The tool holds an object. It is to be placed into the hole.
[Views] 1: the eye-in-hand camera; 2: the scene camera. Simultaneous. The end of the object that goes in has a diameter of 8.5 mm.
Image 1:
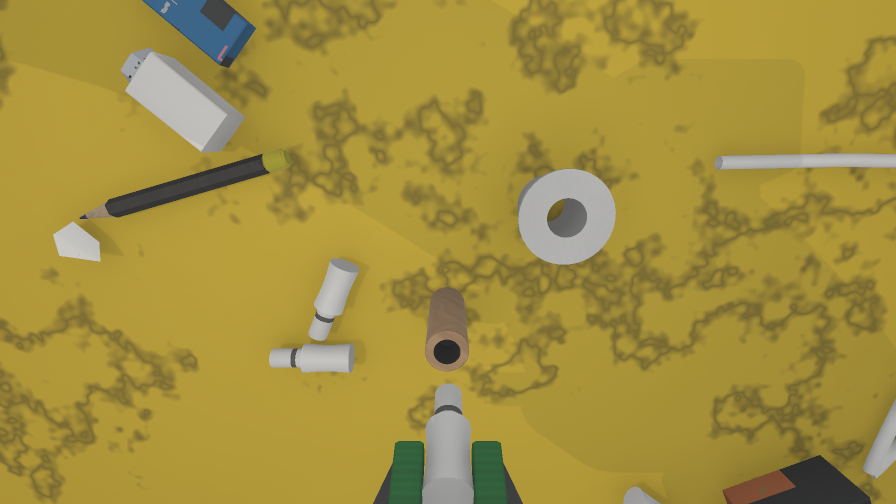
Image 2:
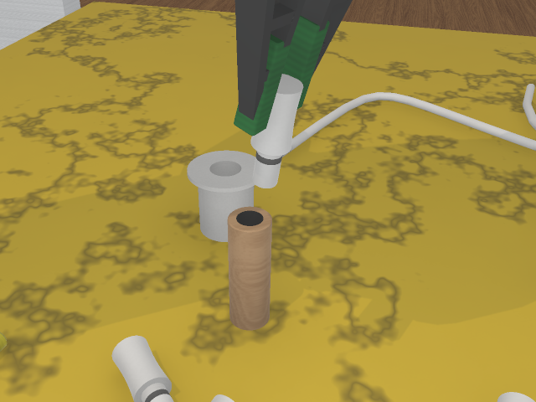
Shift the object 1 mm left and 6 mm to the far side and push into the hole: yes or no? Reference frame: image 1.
No. That move goes the wrong way. Tilt the object's tail end 9 degrees to the near side, pivoting on its tip. Shift the object 1 mm left and 6 mm to the near side. Then guide it straight in.
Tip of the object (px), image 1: [448, 393]
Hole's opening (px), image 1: [447, 352]
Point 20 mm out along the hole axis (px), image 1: [446, 382]
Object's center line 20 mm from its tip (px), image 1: [448, 443]
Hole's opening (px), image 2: [249, 218]
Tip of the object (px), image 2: [264, 181]
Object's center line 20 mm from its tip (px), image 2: [273, 130]
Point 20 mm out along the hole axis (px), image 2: [249, 169]
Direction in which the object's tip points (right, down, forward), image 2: [-0.14, 0.78, 0.61]
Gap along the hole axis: 17 mm
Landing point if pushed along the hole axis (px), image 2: [263, 223]
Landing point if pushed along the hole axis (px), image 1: [448, 366]
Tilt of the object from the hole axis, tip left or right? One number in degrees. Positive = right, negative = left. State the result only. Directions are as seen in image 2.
-7
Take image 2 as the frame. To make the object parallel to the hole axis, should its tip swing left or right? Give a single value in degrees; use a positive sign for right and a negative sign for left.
7
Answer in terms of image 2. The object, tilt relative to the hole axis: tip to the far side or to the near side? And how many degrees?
5 degrees to the far side
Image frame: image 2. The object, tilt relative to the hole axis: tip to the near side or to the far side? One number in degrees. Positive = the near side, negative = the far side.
-5
